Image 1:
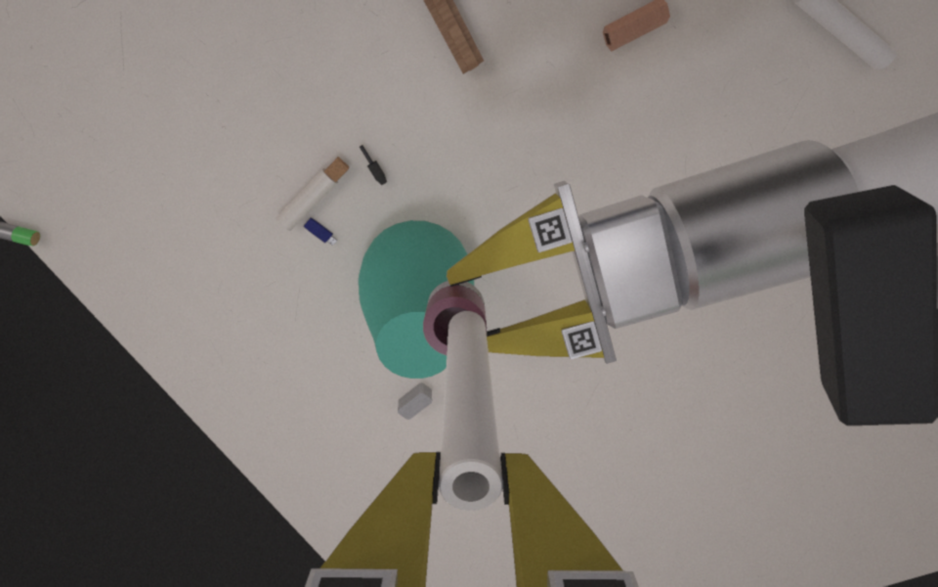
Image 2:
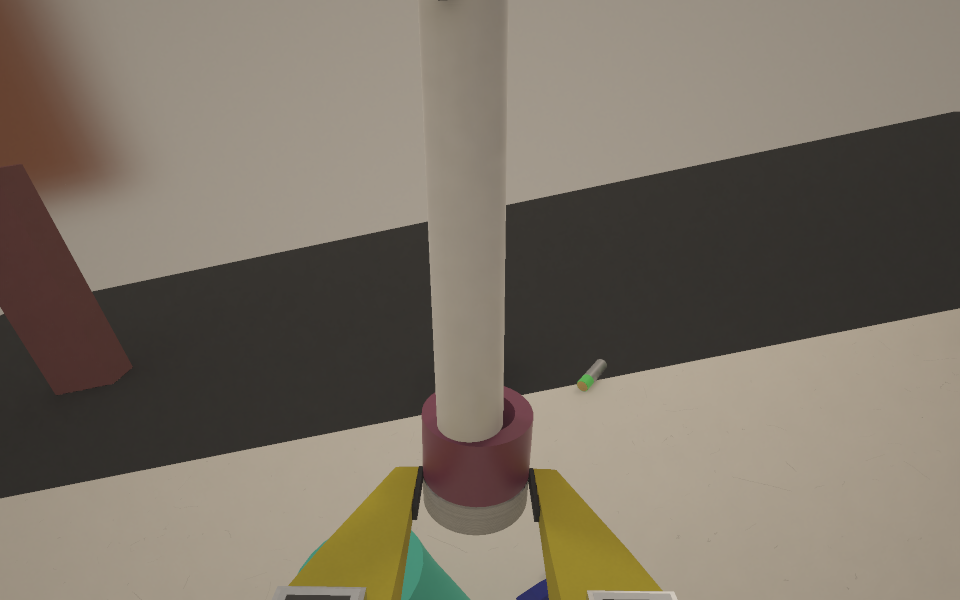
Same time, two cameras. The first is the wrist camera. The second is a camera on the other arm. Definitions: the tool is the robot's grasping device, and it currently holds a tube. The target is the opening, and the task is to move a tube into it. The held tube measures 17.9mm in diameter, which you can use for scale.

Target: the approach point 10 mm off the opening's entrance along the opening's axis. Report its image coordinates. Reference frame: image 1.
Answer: [454, 335]
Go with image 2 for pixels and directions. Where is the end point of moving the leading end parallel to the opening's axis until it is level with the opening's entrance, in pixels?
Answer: [470, 422]
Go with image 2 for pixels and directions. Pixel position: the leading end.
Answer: [470, 421]
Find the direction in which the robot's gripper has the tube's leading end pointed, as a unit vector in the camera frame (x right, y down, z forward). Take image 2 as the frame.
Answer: [0.01, 0.93, 0.37]
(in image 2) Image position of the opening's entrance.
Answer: [477, 410]
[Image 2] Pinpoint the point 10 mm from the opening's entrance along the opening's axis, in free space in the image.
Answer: [478, 380]
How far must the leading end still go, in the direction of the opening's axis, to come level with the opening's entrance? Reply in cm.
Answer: 0.0 cm
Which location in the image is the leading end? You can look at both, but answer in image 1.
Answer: [467, 328]
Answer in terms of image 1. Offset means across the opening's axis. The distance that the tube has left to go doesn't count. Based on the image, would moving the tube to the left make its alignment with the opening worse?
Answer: No
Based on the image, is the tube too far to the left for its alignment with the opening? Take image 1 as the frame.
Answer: No
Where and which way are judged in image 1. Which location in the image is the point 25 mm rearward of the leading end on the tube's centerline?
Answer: [467, 350]
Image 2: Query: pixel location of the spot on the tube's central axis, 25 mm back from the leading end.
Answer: [468, 338]
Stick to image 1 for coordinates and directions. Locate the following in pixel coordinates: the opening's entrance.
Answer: [454, 327]
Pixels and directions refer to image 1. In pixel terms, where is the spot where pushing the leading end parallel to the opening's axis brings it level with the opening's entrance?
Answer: [467, 327]
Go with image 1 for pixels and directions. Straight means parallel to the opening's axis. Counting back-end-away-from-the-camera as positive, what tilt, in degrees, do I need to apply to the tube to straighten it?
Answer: -2 degrees
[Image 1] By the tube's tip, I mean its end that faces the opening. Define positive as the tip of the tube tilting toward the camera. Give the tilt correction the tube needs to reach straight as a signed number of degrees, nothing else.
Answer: -2
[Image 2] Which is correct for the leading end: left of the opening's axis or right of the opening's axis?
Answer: left
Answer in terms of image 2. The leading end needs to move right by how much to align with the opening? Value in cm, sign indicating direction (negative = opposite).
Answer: +0.2
